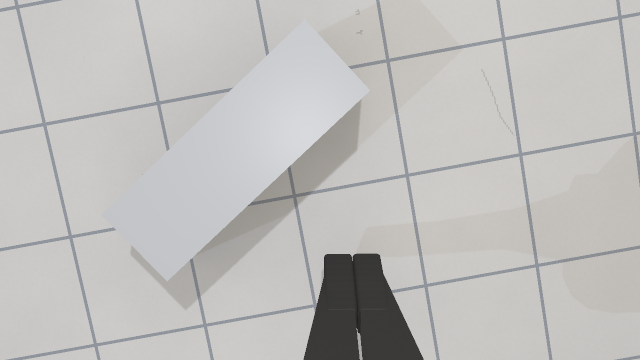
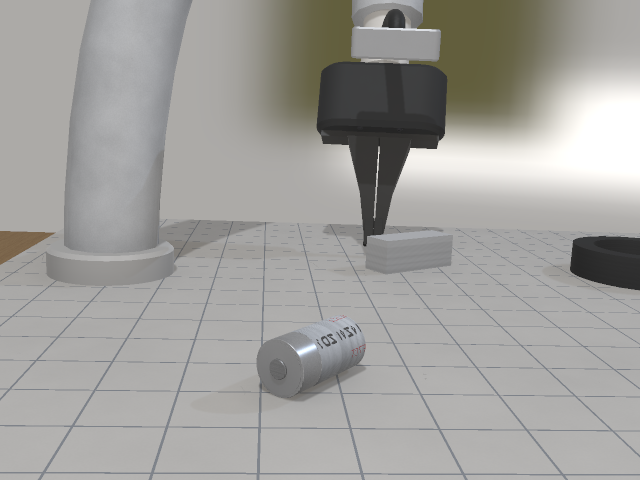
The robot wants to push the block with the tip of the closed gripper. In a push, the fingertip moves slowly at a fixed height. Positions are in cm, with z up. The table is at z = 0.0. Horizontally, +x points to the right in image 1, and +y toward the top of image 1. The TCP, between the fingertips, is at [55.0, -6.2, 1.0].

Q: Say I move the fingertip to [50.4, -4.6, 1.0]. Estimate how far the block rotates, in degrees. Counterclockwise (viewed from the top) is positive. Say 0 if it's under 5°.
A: -22

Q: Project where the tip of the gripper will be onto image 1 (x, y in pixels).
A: [194, 209]

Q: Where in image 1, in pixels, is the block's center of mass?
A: [241, 151]

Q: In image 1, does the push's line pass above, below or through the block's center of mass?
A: Below it

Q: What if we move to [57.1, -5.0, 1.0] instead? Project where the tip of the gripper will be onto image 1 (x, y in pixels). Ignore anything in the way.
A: [422, 223]
